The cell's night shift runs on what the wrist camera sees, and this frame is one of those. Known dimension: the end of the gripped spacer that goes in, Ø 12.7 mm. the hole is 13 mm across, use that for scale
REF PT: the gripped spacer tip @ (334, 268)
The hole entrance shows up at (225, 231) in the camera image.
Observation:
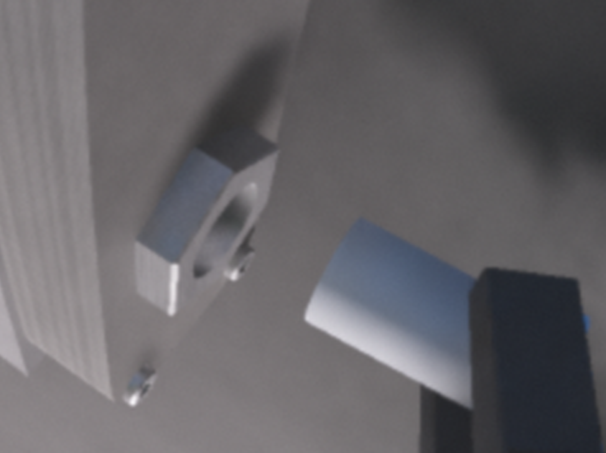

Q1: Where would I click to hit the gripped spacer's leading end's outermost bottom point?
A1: (306, 320)
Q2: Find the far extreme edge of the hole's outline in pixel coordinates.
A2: (237, 237)
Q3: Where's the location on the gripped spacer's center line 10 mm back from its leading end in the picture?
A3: (415, 312)
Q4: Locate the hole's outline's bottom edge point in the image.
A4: (195, 278)
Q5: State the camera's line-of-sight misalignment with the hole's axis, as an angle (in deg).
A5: 76
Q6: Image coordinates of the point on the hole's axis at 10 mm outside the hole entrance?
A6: (296, 277)
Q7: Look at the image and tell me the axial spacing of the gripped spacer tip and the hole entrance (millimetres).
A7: 13.9
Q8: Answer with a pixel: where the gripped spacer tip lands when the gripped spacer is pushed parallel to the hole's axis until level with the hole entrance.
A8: (229, 201)
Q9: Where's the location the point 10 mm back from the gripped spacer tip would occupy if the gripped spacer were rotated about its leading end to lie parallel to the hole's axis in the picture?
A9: (411, 318)
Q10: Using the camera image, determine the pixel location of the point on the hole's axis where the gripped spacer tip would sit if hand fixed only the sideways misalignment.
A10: (324, 295)
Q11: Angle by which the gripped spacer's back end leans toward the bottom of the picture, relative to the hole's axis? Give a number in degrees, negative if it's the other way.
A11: -4
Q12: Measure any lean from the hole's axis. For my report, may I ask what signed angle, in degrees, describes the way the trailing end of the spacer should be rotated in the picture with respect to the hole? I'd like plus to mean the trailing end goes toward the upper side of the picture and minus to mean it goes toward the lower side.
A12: -4°
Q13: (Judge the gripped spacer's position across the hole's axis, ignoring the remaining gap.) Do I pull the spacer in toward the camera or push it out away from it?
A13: Push it out away from the camera, 5.7 mm.
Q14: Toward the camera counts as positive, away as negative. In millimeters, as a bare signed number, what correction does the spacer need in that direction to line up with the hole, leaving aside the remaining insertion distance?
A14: -5.7
